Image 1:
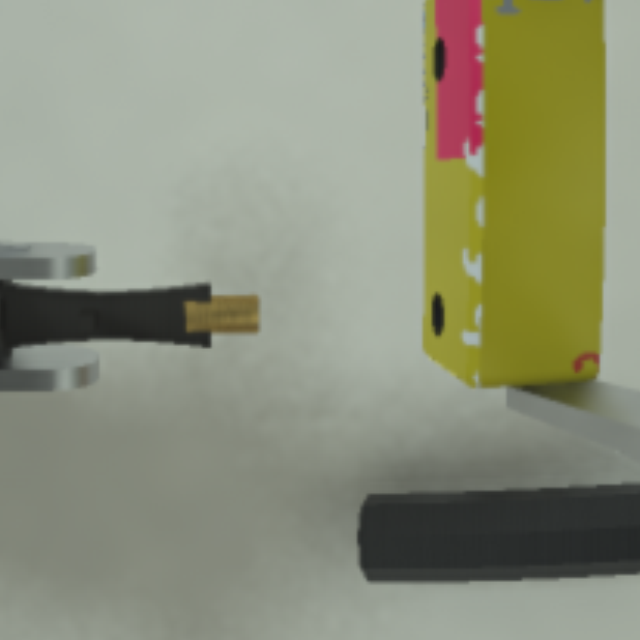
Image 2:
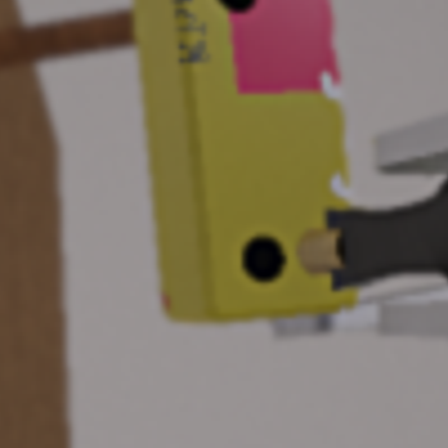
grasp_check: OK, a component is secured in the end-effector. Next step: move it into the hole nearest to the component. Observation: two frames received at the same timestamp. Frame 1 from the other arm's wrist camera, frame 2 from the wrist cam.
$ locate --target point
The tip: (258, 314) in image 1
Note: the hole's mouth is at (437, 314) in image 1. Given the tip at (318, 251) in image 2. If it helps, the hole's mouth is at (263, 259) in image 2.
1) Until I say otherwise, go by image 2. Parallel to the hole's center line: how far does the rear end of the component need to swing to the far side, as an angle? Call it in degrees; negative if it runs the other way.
0

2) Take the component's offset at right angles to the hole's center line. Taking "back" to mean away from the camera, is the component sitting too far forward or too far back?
too far forward

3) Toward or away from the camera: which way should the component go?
Away from the camera
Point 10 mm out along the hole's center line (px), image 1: (357, 317)
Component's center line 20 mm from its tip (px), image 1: (92, 315)
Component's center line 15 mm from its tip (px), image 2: (392, 242)
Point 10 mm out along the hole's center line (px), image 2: (300, 255)
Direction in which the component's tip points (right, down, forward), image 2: [-0.25, -0.02, 0.97]
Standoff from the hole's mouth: 21.5 mm
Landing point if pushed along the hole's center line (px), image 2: (235, 260)
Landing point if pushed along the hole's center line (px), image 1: (429, 309)
